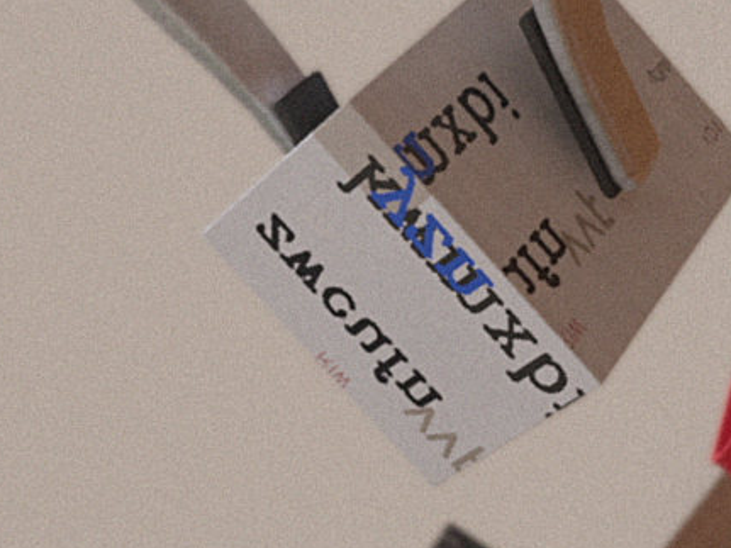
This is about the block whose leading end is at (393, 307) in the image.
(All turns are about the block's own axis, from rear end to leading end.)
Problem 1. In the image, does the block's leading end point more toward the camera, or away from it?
Toward
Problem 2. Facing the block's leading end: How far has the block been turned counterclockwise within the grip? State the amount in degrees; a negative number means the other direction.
18
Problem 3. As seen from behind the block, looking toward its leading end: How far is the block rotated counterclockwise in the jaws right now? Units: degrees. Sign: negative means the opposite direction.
-18
